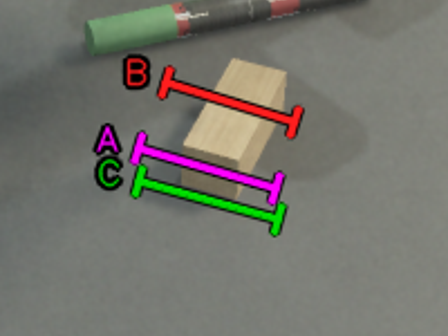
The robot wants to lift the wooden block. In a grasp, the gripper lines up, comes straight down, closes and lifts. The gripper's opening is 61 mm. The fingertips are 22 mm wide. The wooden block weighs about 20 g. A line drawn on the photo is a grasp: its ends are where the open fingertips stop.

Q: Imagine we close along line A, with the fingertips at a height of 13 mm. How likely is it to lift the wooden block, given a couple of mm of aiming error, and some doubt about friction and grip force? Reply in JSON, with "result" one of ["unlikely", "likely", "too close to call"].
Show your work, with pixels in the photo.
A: Open fingertips: (138, 148) and (275, 188)
Way in: clear.
The fingers overlap it by 10 mm from their tips.
Width at the pads: 24 mm
Once gripped, the pads press on it head-on.
Weight: about 20 g
Center of mass: (234, 127), 27 mm horizontally from the middle of where it's gripped
The pads can hold that.
Answer: {"result": "likely"}
